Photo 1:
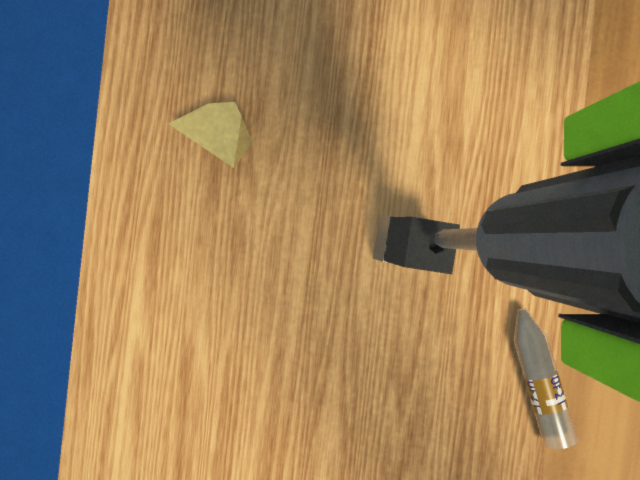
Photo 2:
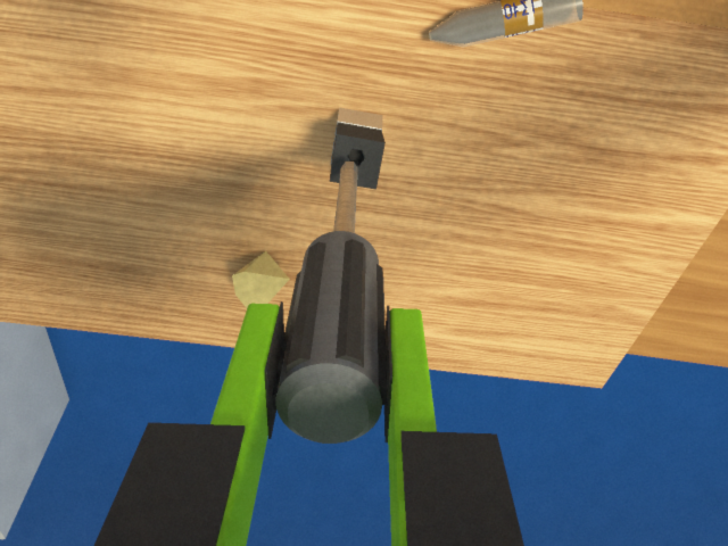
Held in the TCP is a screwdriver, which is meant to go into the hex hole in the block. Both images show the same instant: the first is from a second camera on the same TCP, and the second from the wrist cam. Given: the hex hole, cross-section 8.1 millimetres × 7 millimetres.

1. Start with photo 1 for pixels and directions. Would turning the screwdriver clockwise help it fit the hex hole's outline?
Yes.
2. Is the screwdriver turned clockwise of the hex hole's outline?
No.
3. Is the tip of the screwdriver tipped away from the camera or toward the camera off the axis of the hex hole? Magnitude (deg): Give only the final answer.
away, 8 degrees
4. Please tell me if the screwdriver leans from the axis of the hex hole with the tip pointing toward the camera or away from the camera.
away
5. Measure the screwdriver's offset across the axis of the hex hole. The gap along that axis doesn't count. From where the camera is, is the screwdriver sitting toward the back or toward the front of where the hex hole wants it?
front
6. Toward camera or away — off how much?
2.6 mm toward the camera.
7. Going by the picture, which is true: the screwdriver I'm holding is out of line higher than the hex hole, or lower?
higher
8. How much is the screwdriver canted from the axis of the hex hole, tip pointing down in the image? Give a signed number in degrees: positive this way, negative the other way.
1
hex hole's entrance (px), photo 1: (437, 244)
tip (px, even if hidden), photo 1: (442, 238)
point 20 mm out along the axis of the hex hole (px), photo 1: (454, 247)
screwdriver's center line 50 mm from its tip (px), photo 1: (479, 239)
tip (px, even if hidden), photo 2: (349, 168)
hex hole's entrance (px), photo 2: (356, 157)
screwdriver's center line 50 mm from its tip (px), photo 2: (345, 216)
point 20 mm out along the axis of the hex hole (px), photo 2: (356, 167)
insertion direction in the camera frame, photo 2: [-0.03, -0.39, 0.92]
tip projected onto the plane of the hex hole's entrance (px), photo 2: (349, 162)
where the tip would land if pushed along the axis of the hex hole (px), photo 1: (432, 237)
